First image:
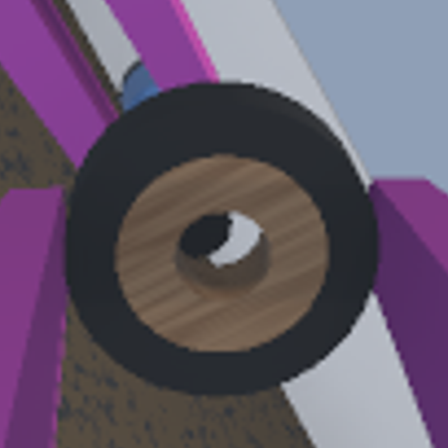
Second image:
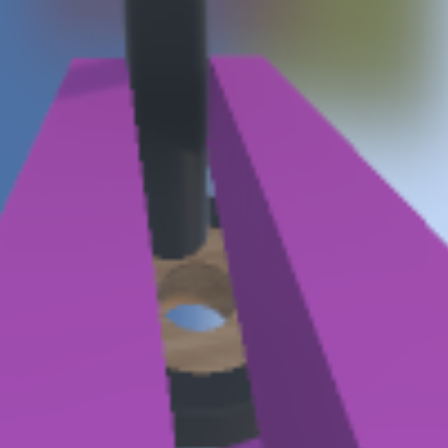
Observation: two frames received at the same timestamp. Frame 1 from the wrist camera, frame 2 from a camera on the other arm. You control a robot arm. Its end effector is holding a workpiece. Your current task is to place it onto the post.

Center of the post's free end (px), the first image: (196, 224)
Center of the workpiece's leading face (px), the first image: (216, 223)
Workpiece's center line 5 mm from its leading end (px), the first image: (219, 239)
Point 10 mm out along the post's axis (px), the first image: (203, 249)
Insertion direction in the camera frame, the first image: [-0.06, -0.31, 0.95]
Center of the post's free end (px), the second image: (172, 232)
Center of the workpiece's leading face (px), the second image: (198, 295)
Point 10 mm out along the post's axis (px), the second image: (173, 281)
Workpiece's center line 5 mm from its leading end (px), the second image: (195, 317)
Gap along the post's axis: 10.6 mm
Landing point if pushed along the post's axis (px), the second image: (198, 244)
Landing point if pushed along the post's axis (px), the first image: (208, 198)
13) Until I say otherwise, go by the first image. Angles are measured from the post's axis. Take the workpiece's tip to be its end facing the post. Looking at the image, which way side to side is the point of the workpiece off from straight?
Right
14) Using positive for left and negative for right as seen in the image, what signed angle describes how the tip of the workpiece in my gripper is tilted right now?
-3°
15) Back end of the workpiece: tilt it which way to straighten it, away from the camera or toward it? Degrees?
Toward the camera, 4°
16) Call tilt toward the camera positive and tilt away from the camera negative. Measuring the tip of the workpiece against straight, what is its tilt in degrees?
+4°
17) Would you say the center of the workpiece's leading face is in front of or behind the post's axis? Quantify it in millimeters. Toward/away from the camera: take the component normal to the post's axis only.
In front, 2.8 mm
